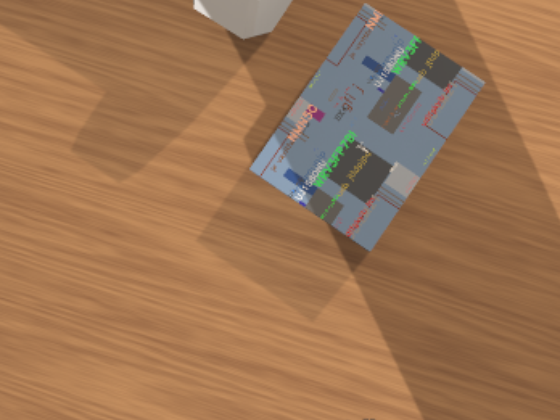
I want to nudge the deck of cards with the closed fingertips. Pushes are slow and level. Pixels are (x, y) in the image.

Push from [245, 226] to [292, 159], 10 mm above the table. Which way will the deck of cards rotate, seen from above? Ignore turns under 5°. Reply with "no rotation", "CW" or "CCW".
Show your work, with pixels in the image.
In the image, it goes mostly up.
The center of mass is at [367, 129].
The push's line passes left of the center of mass.
Pushing up, left of the center of mass, turns it clockwise.
Answer: CW
